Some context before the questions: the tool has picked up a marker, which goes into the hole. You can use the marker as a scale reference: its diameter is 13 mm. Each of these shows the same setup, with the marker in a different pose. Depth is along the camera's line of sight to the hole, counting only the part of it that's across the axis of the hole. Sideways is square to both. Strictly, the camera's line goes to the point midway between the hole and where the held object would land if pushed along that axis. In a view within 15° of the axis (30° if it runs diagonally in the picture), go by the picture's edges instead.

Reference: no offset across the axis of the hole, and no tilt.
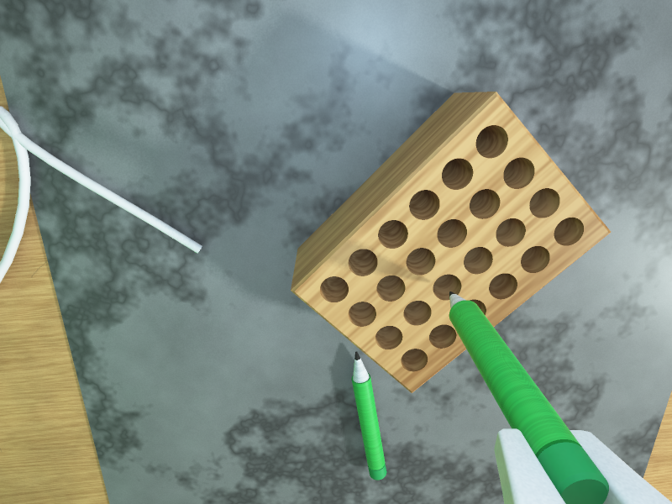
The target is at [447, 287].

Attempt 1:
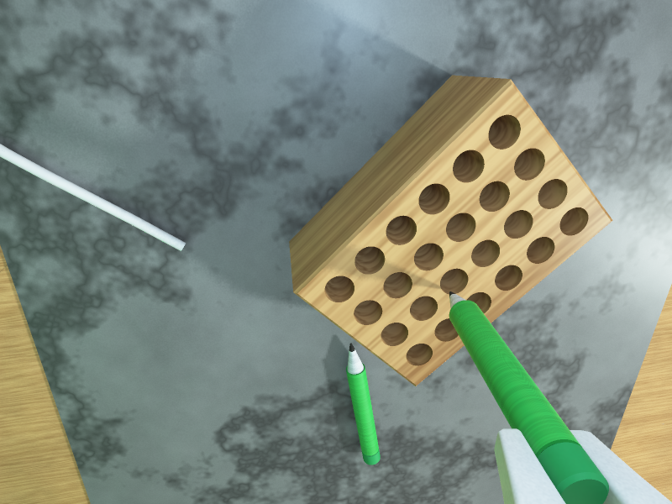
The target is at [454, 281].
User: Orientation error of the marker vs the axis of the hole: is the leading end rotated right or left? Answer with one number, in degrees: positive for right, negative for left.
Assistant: 2
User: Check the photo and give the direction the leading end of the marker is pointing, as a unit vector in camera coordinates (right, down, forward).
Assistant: [-0.03, -0.34, 0.94]

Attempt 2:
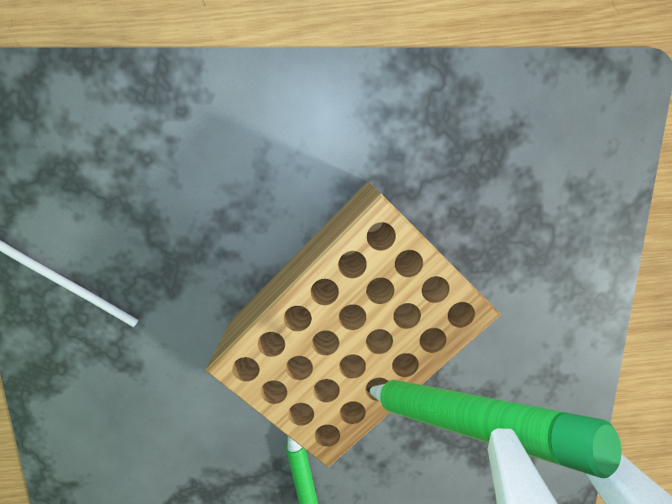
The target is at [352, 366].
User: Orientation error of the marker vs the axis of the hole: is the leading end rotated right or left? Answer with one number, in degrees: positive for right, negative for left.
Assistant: -29
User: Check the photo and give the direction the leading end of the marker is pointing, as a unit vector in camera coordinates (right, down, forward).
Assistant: [-0.45, 0.16, 0.88]

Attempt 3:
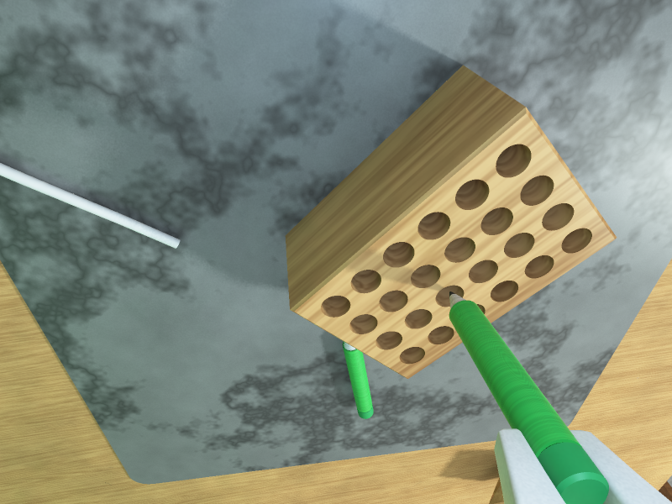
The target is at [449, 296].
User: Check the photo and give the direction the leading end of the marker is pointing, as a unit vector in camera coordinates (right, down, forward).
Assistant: [-0.03, -0.34, 0.94]

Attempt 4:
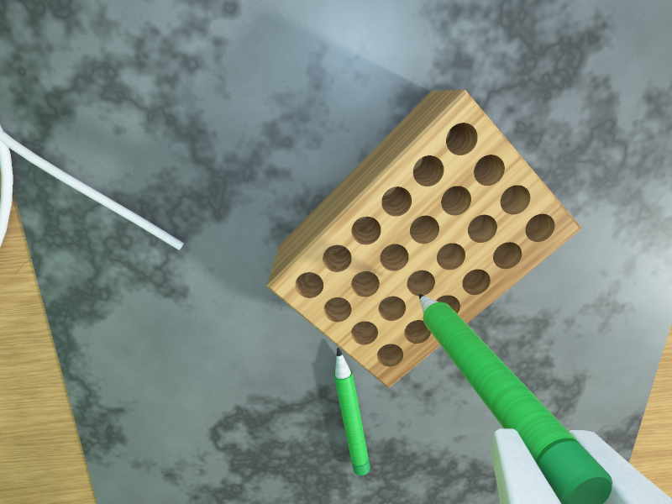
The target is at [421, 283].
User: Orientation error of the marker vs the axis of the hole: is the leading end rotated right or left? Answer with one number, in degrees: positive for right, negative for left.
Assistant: -8
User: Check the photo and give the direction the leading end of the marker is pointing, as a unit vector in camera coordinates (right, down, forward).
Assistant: [-0.18, -0.33, 0.93]

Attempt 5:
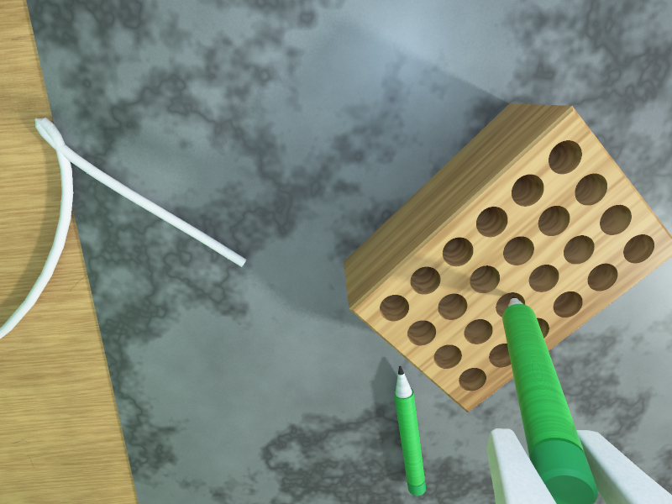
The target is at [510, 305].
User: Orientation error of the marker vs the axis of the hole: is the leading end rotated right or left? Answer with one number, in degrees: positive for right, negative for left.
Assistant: 12
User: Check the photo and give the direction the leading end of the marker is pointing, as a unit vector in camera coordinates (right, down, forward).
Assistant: [0.27, -0.32, 0.91]

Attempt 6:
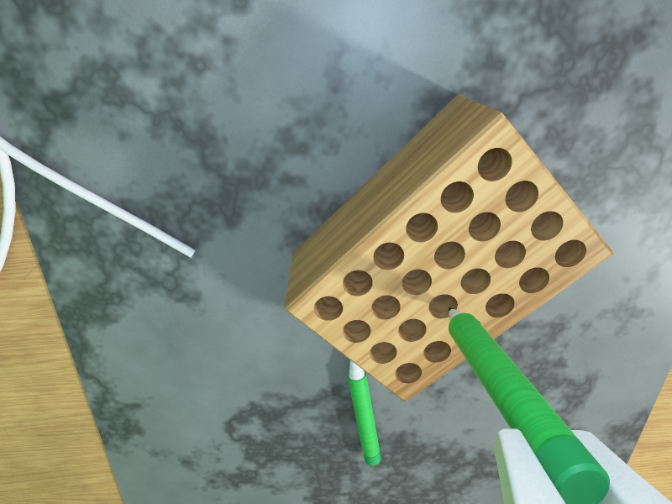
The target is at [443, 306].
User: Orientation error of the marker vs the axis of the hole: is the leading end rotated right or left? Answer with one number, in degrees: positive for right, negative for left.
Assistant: -5
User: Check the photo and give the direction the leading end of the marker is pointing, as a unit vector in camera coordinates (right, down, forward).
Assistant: [-0.02, -0.25, 0.97]

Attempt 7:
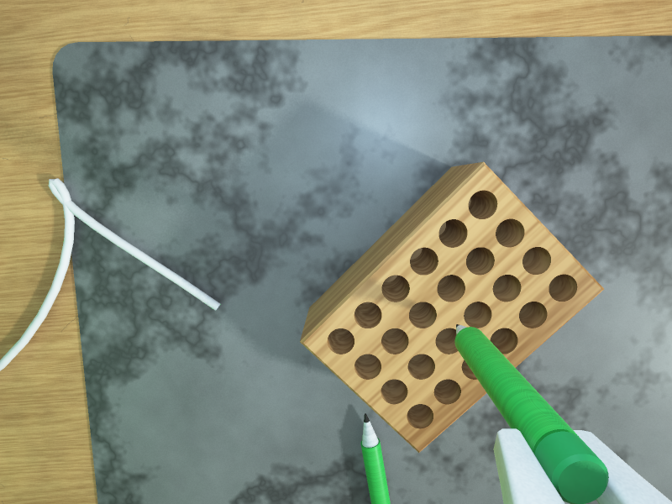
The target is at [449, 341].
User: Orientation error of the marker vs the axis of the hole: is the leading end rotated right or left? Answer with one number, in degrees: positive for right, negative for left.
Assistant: 0
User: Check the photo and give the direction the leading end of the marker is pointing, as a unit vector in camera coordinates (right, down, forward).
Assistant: [0.02, -0.16, 0.99]
